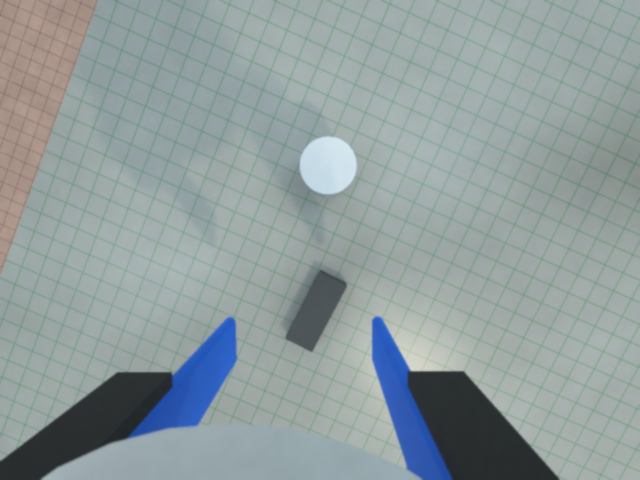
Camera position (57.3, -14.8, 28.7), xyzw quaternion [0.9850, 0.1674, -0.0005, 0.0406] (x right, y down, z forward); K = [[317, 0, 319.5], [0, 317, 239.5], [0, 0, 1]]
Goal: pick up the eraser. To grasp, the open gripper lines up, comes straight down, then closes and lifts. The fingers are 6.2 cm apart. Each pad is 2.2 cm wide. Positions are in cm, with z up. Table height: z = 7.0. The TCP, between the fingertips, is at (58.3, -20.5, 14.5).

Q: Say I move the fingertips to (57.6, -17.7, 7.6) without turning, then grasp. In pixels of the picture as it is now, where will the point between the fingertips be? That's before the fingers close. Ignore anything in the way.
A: (314, 257)

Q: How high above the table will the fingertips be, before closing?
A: 0.6 cm

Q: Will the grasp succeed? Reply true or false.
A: false

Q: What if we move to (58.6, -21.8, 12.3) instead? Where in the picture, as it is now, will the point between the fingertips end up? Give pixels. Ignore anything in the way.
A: (304, 347)

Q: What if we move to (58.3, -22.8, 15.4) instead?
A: (286, 394)

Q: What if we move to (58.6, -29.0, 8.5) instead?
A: (273, 422)

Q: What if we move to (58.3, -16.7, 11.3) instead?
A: (330, 253)
